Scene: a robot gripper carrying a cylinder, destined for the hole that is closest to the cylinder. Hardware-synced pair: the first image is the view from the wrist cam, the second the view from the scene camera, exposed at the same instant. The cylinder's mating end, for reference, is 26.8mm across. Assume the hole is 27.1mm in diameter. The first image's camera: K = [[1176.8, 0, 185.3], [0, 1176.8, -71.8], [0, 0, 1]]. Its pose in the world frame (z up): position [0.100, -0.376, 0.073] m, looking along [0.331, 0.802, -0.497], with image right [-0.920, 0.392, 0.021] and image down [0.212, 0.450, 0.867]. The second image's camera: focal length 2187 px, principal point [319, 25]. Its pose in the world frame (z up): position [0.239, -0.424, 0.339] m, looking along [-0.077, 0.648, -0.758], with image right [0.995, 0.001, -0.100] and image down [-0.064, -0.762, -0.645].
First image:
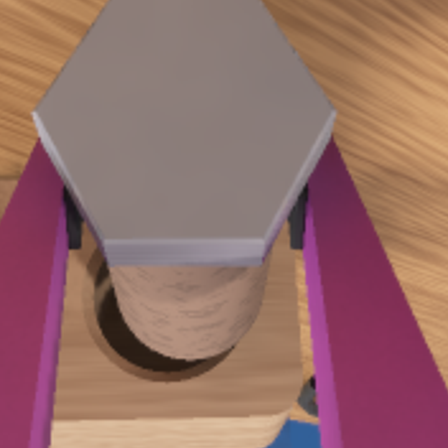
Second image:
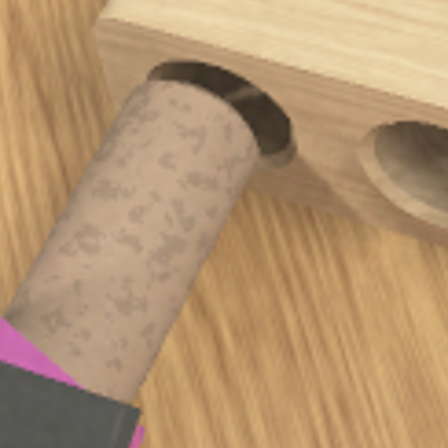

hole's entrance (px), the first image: [166, 292]
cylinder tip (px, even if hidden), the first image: [190, 284]
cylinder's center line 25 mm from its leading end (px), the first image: [188, 247]
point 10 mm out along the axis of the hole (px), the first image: [166, 279]
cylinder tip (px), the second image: [196, 121]
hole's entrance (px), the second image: [221, 116]
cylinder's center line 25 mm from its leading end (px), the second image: [139, 226]
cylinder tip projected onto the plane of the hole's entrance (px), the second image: [200, 113]
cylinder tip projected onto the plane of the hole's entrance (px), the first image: [190, 287]

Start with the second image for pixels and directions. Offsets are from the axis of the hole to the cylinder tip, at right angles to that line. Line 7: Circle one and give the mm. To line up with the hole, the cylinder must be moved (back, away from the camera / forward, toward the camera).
Forward, toward the camera, 2.6 mm

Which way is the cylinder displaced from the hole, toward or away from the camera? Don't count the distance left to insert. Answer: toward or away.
away

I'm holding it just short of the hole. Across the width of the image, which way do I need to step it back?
To the right.
